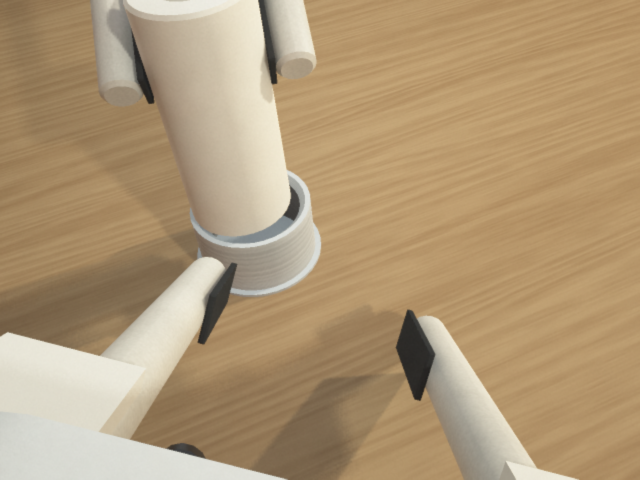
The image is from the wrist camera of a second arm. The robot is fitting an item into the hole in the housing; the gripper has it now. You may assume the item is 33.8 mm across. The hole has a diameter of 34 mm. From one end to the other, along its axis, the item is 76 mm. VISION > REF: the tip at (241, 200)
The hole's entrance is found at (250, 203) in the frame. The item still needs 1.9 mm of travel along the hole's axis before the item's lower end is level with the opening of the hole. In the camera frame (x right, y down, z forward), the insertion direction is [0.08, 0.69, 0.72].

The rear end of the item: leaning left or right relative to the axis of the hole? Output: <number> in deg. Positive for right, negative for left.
-1

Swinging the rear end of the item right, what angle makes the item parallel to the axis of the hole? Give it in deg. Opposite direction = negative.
1

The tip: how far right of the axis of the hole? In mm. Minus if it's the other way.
-2.6

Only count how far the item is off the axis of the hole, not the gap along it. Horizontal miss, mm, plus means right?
-2.6 mm

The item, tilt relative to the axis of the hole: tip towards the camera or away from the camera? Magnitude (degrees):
away, 1°
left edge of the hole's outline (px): (200, 213)
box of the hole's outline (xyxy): [200, 171, 299, 239]
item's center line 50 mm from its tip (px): (209, 72)
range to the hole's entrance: 22.0 cm
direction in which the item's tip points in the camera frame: [0.09, 0.68, 0.73]
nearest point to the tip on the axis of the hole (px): (249, 199)
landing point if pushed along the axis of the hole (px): (242, 204)
